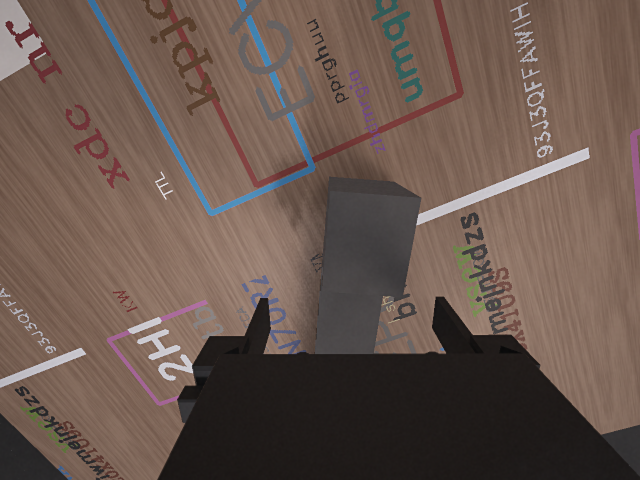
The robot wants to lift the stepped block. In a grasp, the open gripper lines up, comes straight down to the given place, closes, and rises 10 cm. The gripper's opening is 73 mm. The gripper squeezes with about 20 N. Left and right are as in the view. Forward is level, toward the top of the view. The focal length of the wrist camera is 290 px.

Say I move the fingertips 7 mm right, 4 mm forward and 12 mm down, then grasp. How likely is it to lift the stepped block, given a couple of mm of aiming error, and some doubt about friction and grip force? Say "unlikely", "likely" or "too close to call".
too close to call

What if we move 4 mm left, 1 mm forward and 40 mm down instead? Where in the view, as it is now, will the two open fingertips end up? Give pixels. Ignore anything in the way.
[274, 272] and [401, 271]

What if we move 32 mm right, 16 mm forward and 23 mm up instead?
[344, 311] and [553, 309]

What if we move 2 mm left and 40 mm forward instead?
[258, 228] and [439, 225]

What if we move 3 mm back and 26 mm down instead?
[278, 290] and [415, 289]
